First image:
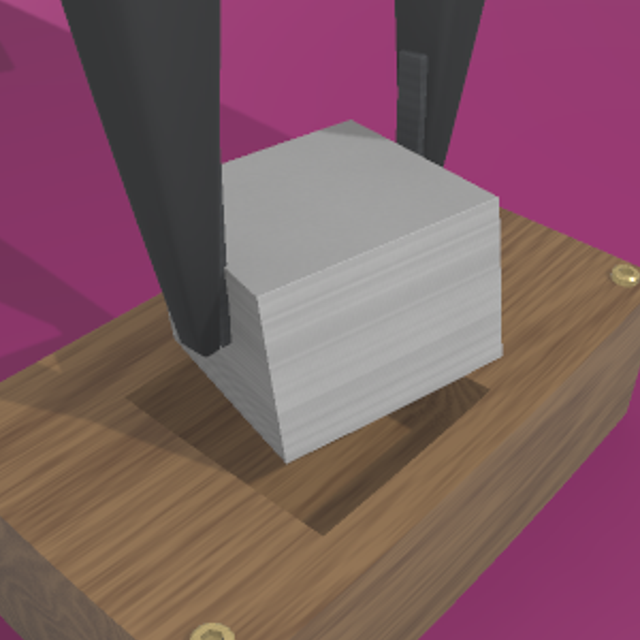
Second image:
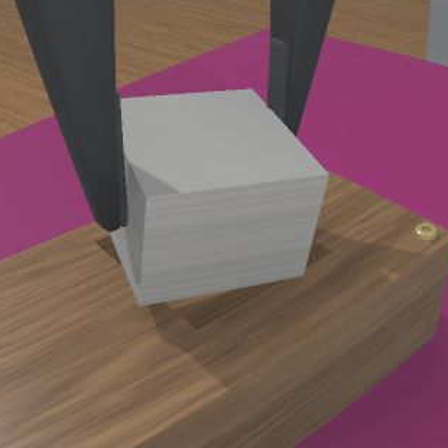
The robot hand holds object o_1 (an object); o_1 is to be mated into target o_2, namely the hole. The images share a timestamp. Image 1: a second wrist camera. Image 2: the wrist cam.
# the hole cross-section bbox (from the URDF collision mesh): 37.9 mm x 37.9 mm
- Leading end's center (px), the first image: (331, 348)
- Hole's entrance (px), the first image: (309, 395)
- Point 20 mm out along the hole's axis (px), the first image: (314, 281)
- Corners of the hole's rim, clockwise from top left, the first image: (124, 397), (299, 288), (491, 389), (323, 536)
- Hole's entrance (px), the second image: (211, 247)
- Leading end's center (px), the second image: (194, 236)
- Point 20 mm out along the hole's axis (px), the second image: (209, 168)
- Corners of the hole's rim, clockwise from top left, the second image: (94, 242), (222, 186), (333, 252), (197, 329)
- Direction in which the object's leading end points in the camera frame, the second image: [-0.11, 0.84, 0.53]
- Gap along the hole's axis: 5.5 mm
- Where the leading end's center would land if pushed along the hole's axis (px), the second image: (195, 257)
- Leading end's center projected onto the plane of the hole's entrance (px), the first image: (329, 377)
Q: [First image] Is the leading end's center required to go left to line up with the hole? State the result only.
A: Yes
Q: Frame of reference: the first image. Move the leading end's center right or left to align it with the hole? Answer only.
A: Left
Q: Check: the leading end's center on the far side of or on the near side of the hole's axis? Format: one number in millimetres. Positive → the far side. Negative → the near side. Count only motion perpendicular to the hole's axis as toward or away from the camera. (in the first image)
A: 4.1
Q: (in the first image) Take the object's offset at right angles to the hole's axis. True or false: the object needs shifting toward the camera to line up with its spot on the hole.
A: True
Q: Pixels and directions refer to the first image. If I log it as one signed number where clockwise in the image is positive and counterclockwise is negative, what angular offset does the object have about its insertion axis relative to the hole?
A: 17.8°
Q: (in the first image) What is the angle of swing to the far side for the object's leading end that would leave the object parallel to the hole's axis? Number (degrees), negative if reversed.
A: 2.2
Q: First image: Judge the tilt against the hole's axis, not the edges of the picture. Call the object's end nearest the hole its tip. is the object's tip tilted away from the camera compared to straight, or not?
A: no
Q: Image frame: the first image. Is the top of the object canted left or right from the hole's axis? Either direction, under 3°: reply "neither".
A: Left
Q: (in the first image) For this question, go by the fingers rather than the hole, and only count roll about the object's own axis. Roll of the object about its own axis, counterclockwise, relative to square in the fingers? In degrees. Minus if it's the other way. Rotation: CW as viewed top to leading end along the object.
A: -18.1
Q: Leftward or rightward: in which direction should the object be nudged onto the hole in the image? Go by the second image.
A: Rightward
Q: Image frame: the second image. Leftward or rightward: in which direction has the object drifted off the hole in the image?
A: Leftward
